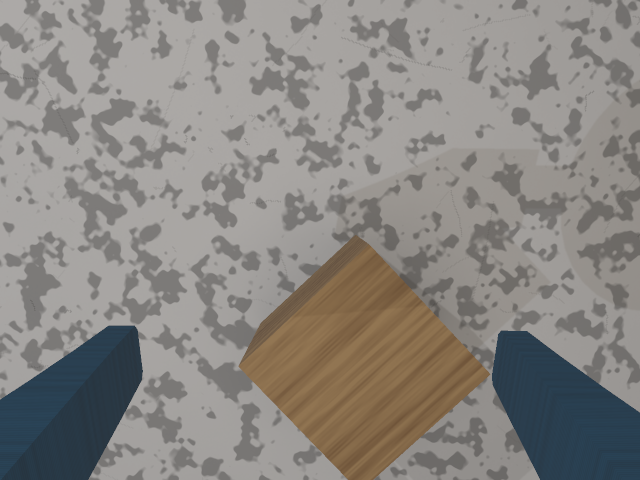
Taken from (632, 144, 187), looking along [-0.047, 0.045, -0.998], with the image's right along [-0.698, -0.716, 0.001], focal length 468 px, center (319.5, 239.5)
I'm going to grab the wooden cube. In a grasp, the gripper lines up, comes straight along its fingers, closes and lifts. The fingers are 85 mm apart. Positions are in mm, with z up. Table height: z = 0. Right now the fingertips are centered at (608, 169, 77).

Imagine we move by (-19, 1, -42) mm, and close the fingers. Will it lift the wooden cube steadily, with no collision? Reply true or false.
true

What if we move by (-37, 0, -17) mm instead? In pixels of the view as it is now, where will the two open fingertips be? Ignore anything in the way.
(258, 425) and (561, 429)

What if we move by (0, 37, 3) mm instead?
(28, 459) and (386, 464)

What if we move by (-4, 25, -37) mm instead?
(138, 378) and (402, 381)

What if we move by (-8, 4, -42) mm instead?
(196, 337) and (453, 341)
